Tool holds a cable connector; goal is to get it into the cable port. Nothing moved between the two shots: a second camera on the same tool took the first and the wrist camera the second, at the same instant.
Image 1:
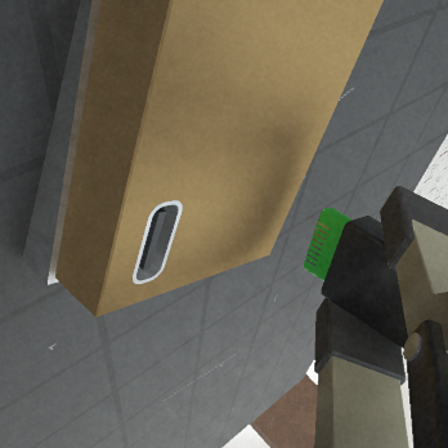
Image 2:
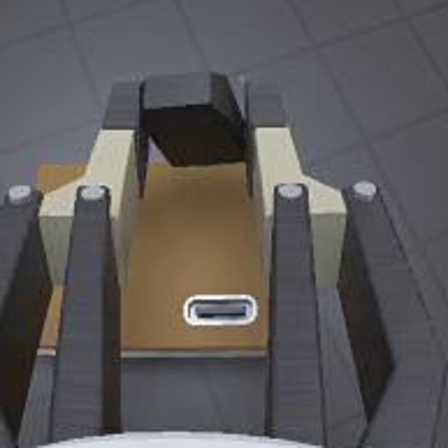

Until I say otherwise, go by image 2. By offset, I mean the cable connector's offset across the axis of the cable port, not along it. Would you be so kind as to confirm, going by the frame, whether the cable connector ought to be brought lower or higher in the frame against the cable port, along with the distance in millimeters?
Lower, 44 mm
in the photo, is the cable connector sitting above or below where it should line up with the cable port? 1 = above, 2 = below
1
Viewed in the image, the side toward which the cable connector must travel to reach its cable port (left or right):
Right
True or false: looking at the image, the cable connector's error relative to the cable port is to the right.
False
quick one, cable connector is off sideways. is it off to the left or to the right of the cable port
to the left
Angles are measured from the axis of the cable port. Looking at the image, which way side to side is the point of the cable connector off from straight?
Right
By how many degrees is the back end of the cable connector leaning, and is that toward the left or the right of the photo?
8°, toward the left.
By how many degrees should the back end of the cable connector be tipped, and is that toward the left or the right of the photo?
8°, toward the right.
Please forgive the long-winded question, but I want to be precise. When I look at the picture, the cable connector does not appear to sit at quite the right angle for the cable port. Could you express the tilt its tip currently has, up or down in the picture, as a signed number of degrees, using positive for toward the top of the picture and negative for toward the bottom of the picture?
+2°
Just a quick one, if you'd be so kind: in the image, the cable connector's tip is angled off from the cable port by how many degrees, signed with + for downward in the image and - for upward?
-2°
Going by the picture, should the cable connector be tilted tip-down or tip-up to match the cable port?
tip-down
